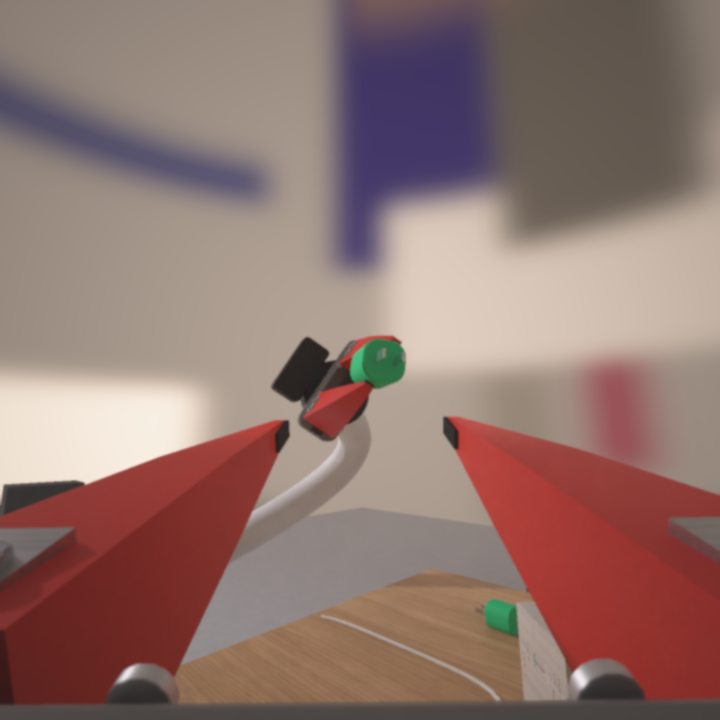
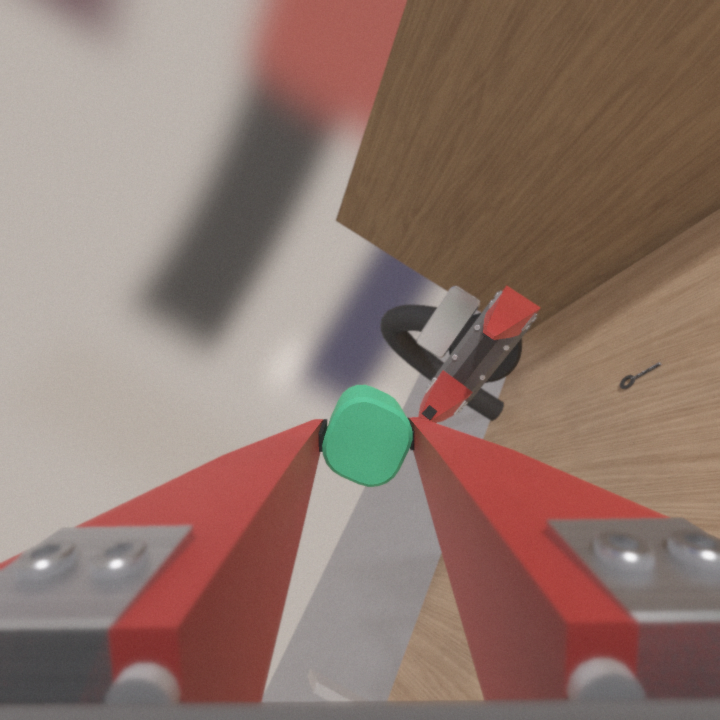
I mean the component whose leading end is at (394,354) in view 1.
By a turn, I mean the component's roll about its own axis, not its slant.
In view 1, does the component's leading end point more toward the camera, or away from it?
toward
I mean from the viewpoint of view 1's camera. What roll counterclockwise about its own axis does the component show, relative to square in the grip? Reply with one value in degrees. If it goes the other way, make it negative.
26
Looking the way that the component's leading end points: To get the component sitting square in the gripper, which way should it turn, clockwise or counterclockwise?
counterclockwise
